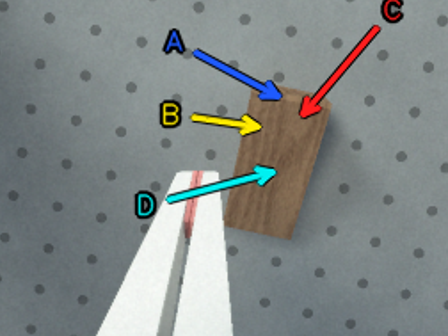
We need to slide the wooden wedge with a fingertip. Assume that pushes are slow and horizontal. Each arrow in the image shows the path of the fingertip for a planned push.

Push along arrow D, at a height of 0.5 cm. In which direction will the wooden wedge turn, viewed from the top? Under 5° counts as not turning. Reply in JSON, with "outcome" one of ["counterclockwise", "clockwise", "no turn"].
{"outcome": "counterclockwise"}
